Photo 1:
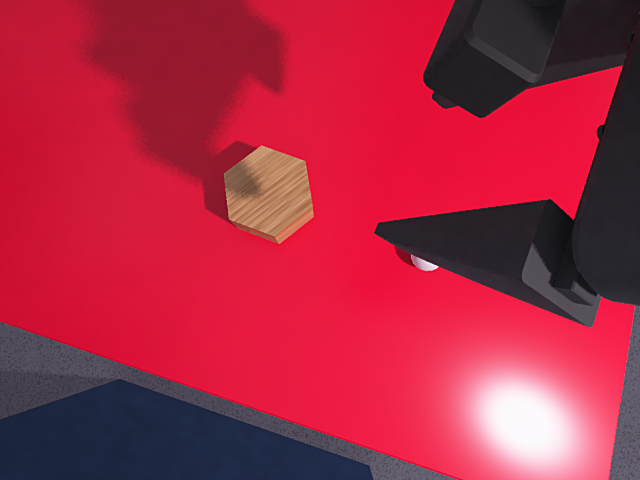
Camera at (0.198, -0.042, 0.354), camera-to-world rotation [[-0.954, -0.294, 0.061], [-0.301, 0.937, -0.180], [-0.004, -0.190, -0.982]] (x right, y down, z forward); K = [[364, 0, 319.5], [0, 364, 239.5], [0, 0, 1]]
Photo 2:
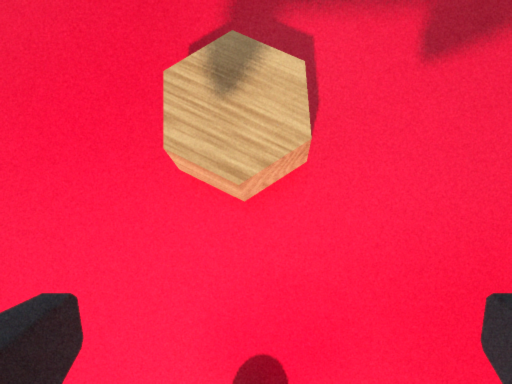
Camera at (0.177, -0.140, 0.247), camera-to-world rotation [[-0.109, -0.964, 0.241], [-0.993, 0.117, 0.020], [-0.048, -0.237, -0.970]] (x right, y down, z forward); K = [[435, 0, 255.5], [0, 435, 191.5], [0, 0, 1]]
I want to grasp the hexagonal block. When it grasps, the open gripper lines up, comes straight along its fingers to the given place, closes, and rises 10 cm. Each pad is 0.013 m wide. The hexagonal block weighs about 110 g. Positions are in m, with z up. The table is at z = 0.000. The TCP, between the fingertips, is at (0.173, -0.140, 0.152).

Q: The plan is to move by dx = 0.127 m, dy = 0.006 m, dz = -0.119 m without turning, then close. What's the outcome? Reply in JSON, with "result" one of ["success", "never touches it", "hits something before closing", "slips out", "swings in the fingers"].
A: {"result": "success"}

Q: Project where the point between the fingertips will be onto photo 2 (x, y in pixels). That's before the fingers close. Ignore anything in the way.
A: (238, 70)

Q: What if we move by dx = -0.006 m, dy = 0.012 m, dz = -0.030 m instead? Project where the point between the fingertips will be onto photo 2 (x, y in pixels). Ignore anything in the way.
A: (238, 340)

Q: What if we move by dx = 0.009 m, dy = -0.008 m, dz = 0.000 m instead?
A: (309, 273)
